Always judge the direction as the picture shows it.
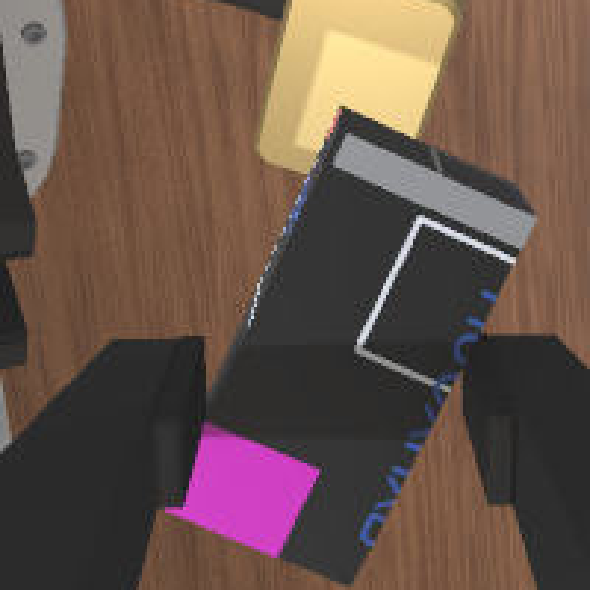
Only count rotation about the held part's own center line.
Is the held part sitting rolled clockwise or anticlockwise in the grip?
Clockwise

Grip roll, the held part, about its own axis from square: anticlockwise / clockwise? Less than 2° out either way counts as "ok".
Clockwise
